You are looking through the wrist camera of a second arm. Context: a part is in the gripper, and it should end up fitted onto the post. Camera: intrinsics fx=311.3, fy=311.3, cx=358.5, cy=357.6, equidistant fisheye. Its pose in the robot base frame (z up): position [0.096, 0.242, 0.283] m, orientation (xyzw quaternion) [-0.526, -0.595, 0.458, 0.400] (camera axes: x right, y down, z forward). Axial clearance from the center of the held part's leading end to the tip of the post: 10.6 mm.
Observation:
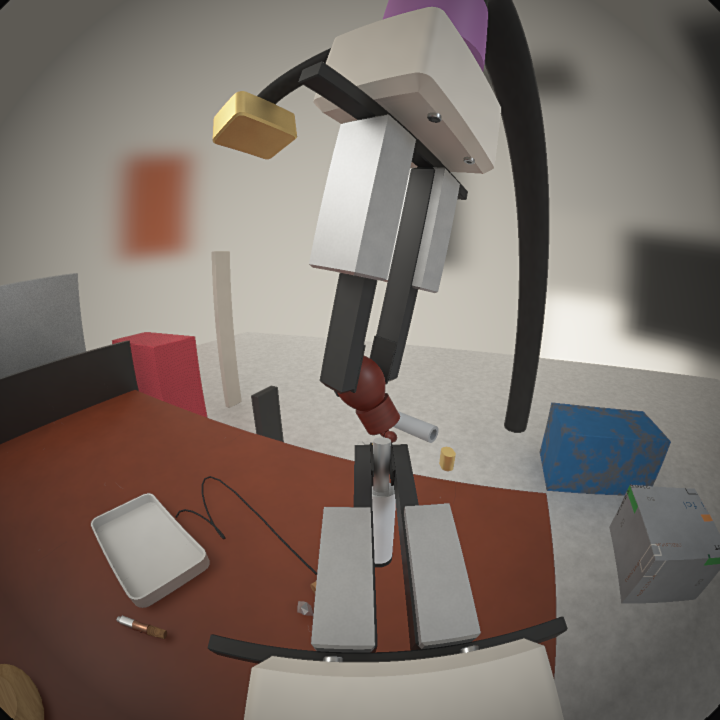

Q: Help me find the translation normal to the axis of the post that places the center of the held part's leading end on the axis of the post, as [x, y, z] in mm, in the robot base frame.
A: [-6.4, -1.0, -0.8]
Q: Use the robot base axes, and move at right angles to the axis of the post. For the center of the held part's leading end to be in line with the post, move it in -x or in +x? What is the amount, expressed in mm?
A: -x, 6.4 mm
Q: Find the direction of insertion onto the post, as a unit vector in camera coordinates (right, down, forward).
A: [0.00, 0.99, 0.14]
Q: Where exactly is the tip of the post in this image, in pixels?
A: [382, 440]
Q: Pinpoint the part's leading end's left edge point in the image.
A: [368, 432]
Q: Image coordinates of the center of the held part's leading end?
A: [384, 424]
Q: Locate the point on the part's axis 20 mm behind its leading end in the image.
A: [361, 386]
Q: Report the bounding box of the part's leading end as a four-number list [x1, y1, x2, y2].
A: [368, 413, 400, 435]
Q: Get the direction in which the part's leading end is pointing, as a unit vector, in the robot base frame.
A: [0.01, 0.49, -0.87]
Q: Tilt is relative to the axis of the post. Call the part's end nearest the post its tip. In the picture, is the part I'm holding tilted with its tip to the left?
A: No
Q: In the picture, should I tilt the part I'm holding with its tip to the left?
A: Yes
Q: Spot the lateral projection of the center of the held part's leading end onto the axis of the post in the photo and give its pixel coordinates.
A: [382, 419]
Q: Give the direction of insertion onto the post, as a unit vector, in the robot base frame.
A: [0.13, 0.01, -0.99]
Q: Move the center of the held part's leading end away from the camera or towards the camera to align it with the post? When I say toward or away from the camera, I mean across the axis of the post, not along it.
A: Away
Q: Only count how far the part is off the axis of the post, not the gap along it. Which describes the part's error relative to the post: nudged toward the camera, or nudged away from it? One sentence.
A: It's nudged toward the camera.
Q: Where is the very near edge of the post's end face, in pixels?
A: [381, 444]
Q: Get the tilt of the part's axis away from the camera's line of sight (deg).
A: 68 degrees
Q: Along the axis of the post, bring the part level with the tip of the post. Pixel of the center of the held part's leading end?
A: [383, 446]
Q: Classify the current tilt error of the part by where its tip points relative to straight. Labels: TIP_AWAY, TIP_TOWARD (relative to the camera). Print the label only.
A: TIP_AWAY
